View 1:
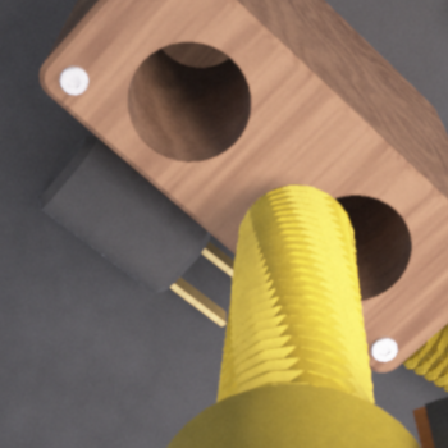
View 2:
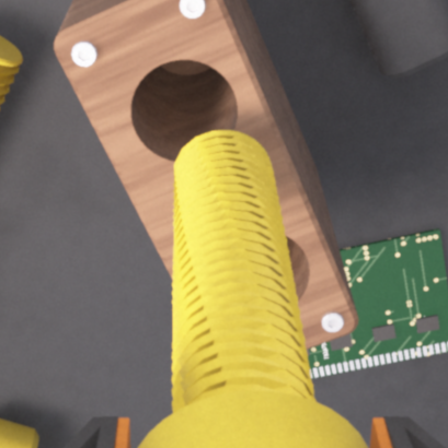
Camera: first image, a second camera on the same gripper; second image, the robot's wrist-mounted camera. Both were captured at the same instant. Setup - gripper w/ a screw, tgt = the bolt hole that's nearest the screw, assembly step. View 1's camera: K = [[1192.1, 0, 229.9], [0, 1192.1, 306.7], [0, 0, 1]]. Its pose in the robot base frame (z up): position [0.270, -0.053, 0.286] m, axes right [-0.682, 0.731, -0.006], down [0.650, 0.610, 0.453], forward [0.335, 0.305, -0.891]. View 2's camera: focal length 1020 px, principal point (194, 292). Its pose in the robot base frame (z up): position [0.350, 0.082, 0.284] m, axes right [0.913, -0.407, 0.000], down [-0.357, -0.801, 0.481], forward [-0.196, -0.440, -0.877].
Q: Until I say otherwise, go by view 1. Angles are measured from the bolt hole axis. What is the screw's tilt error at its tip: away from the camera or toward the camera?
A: The tip is off by 4° away from the camera.
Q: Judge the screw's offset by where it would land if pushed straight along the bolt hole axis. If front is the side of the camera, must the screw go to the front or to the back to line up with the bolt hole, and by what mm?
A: To the back, 7.9 mm.
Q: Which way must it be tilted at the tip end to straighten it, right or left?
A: left
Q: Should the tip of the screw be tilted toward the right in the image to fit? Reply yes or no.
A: no
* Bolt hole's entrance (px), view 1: (353, 249)
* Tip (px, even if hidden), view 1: (295, 237)
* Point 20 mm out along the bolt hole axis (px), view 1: (363, 298)
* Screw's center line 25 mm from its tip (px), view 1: (295, 291)
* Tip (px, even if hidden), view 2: (223, 173)
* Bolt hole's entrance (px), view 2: (184, 112)
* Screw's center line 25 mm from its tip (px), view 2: (229, 237)
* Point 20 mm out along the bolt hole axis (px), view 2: (183, 148)
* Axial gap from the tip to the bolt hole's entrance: 8.1 mm
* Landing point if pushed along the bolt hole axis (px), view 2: (222, 158)
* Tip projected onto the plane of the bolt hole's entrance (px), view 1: (293, 218)
